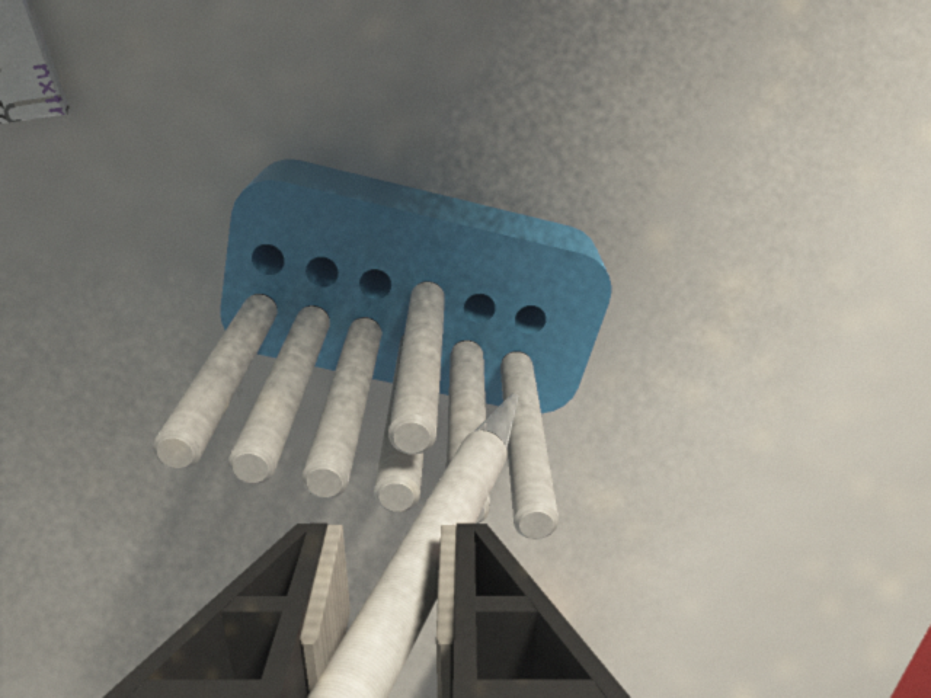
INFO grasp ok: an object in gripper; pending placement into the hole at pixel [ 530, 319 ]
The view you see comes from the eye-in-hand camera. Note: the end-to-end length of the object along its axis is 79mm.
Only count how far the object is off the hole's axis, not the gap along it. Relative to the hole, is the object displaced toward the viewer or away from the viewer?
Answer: Toward the viewer
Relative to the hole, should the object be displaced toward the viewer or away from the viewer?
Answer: Away from the viewer
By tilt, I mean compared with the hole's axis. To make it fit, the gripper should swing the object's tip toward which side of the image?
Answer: Left
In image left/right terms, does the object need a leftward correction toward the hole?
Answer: No
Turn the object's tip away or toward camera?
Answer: toward
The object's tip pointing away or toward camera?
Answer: away
